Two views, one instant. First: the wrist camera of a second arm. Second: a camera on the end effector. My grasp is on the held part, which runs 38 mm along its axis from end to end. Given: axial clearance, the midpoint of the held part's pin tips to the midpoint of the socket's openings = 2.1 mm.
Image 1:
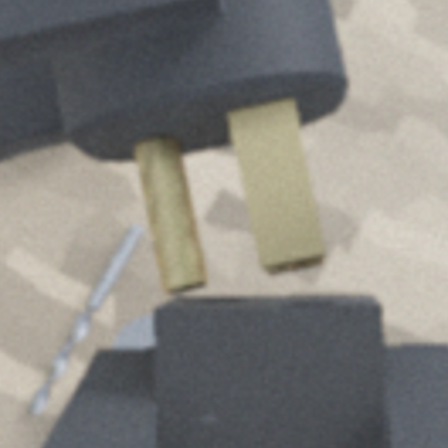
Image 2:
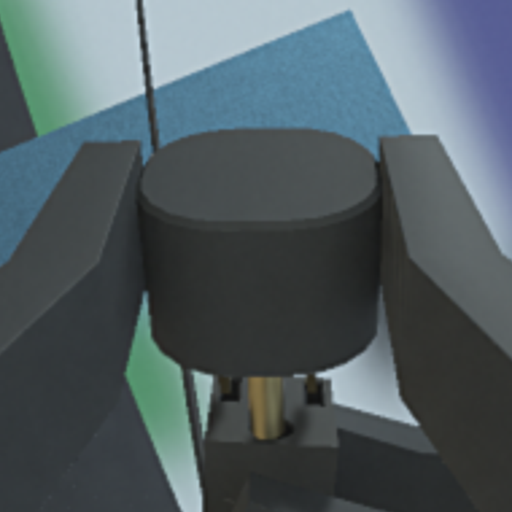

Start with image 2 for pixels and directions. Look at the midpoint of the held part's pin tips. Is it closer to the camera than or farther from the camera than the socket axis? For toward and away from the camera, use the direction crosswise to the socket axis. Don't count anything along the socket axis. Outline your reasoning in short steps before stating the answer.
Image 2: tip at (268, 403), socket at (271, 407)
Image 1: tip at (244, 278), socket at (271, 300)
Let g be the gap along the axis, d the offset away from image 2's camera, and s the offset to the right in image 2
s ≈ -0.6 mm
In image 2 it looks 0.5 mm out along the axis: 0.87 g + 0.49 d = 0.5
In image 1 it looks -2.6 mm across the axis (right is positive): 1.0 d - 0.06 s = -2.6
Solving: g = 2.1 mm, d = -2.6 mm
Answer: closer
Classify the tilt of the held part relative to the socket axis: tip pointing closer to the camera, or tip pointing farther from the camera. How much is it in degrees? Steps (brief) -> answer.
If it were straight, the held part would be seen about 61° from end-on
It's seen about 50° from end-on
Its back end leans 61 - 50 = 11° closer to the camera, so its tip points farther from the camera
Answer: farther, 11°
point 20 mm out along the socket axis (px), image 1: (268, 96)
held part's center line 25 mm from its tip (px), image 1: (194, 37)
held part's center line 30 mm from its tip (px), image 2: (261, 223)
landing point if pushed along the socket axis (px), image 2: (267, 416)
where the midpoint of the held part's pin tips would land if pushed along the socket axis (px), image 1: (244, 300)
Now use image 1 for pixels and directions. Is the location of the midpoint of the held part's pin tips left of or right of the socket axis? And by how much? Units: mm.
left, 2.6 mm
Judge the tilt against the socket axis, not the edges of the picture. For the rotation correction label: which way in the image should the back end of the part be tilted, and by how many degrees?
Right, 11°
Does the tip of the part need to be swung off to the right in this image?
No.
